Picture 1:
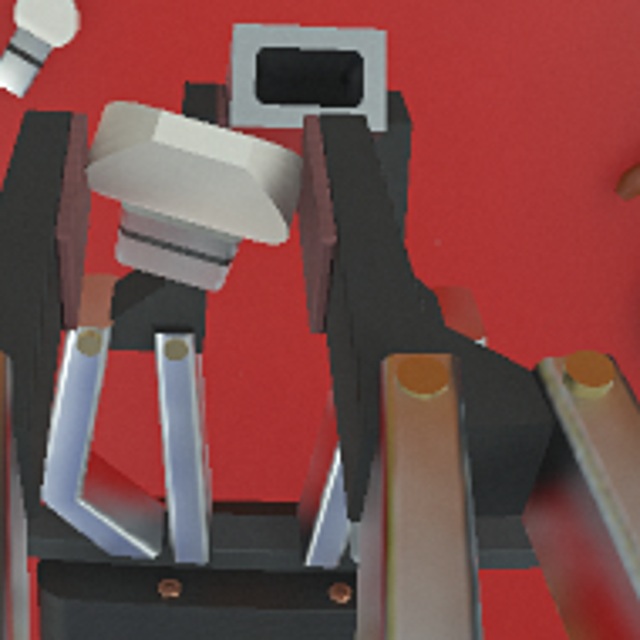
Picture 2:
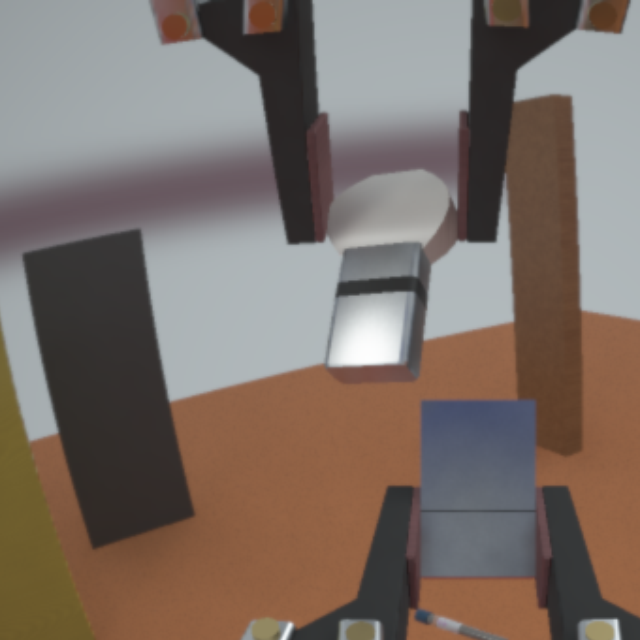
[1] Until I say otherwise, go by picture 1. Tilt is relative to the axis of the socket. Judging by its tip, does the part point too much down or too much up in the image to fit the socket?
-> down
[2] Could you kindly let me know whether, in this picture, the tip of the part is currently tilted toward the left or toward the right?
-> The tip is tilted toward the left.
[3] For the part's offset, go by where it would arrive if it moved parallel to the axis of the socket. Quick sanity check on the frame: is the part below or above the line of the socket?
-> Below
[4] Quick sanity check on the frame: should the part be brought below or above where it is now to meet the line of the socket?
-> Above
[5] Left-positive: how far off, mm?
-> 19.7 mm
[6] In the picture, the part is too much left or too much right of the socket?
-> Too much left
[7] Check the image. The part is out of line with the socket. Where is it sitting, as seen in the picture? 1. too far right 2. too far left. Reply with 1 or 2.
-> 2
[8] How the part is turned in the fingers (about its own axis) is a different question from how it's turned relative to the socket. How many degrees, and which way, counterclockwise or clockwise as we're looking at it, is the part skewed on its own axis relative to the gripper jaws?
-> 16 degrees clockwise
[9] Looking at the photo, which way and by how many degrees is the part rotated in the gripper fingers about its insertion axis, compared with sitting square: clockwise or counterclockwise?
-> clockwise, 16°
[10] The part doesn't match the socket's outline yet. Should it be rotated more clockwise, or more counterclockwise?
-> It should be rotated more counterclockwise.
